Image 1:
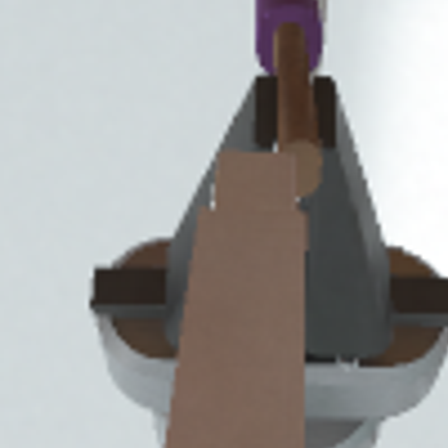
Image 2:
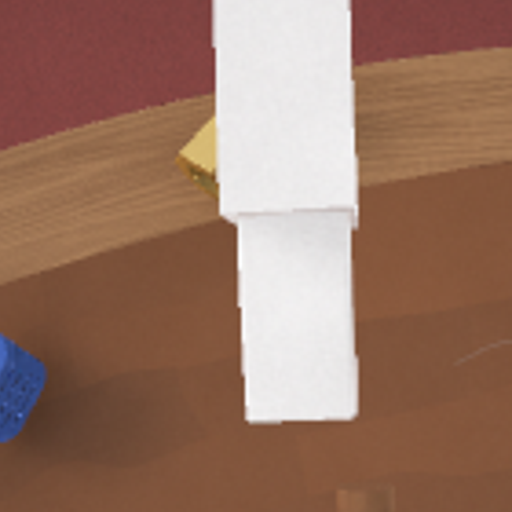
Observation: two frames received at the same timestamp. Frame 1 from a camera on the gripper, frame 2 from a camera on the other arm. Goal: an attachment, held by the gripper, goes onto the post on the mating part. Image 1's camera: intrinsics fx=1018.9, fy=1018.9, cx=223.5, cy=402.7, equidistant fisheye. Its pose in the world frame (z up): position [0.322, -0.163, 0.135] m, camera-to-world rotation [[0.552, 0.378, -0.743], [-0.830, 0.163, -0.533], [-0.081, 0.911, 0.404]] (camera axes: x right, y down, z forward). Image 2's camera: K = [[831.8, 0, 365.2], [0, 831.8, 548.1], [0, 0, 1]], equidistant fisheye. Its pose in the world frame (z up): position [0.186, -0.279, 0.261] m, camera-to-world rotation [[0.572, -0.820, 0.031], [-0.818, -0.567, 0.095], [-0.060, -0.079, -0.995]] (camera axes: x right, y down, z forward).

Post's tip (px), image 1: [300, 169]
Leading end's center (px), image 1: [256, 193]
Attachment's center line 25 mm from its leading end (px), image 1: [249, 295]
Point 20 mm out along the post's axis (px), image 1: [305, 229]
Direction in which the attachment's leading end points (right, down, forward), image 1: [0.07, -0.70, 0.71]
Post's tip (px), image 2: [365, 486]
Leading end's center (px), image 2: [305, 411]
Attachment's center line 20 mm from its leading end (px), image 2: [298, 240]
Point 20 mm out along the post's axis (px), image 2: [365, 316]
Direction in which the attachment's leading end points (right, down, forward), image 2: [0.04, 0.96, 0.29]
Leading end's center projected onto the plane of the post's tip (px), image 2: [306, 486]
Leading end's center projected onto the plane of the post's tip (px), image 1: [256, 168]
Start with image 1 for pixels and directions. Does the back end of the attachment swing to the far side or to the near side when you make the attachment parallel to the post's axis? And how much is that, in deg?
5° to the near side
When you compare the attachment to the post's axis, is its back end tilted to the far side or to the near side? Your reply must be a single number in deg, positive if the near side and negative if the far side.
-5
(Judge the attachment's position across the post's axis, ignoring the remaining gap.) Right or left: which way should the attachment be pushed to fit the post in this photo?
It should be pushed to the right.
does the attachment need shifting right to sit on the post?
yes
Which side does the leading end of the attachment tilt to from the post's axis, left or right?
Right
